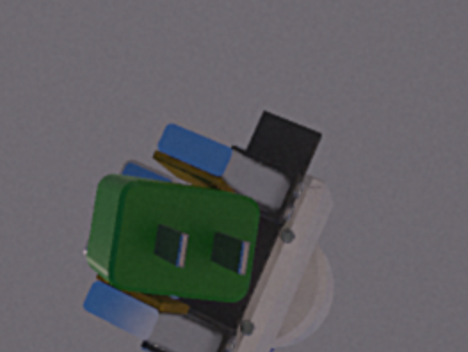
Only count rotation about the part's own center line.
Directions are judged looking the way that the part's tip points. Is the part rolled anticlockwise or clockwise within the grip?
Clockwise
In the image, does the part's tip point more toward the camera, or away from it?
Toward
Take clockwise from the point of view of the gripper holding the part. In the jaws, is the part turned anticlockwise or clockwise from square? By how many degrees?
Clockwise, 17 deg
